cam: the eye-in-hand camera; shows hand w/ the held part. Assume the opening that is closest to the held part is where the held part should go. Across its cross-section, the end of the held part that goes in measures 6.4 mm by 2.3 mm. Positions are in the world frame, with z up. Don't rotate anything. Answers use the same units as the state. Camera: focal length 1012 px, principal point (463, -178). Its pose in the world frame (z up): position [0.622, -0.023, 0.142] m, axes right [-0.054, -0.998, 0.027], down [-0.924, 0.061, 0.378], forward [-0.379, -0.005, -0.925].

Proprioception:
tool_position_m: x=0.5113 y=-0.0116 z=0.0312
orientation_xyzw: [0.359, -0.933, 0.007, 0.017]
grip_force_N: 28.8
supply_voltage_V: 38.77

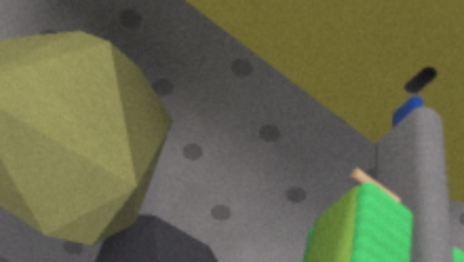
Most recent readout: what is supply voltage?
38.77 V

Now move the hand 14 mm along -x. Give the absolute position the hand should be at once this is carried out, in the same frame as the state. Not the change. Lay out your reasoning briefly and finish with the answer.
Now at x=0.5113 y=-0.0116 z=0.0312
Move by x=-0.0140 y=0.0000 z=0.0000
x: 0.5113 - 0.0140 = 0.4973
y: -0.0116 + 0.0000 = -0.0116
z: 0.0312 + 0.0000 = 0.0312
So: x=0.4973 y=-0.0116 z=0.0312

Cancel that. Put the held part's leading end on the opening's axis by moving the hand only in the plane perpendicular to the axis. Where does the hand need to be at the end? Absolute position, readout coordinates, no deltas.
x=0.5081 y=-0.0135 z=0.0312
